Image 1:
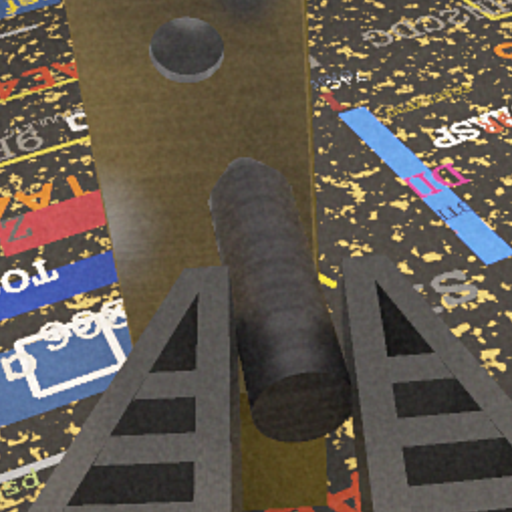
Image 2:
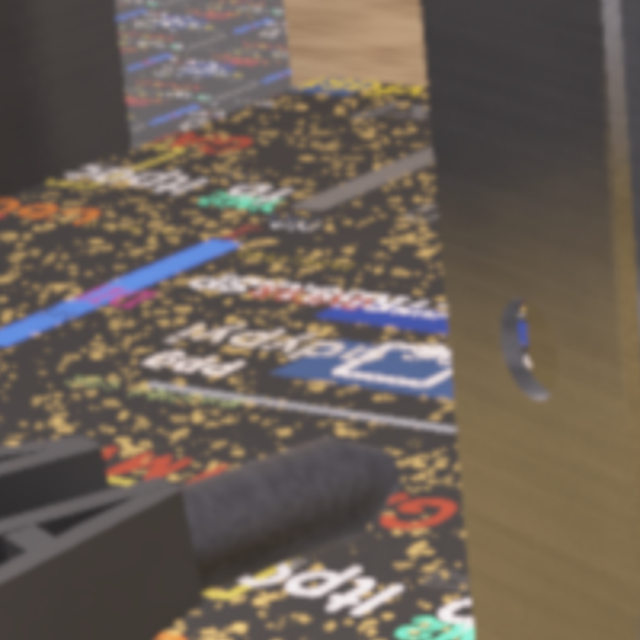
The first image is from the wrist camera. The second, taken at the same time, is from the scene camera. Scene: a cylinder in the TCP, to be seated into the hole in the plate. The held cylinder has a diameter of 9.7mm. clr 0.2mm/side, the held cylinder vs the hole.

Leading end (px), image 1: (243, 170)
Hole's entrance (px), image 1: (186, 50)
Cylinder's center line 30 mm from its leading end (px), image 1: (288, 346)
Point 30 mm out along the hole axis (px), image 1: (177, 184)
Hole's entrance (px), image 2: (528, 349)
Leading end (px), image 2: (388, 470)
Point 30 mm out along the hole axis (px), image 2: (257, 422)
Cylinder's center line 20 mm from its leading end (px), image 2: (212, 532)
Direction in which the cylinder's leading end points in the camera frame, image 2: [0.72, -0.28, 0.63]
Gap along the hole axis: 20.7 mm
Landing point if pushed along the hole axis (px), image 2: (573, 418)
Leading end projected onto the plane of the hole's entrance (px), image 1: (241, 81)

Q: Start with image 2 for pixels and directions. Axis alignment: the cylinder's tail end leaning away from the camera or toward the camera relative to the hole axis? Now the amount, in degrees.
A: Toward, 7.1 degrees

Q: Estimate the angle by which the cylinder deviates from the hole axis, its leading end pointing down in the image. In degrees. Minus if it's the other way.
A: -2.6

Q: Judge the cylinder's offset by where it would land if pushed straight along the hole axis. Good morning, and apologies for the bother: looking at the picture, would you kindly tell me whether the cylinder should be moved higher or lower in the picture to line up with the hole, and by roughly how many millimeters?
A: Higher, by 7.5 mm

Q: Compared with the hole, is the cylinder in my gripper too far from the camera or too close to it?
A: It's too close to the camera.
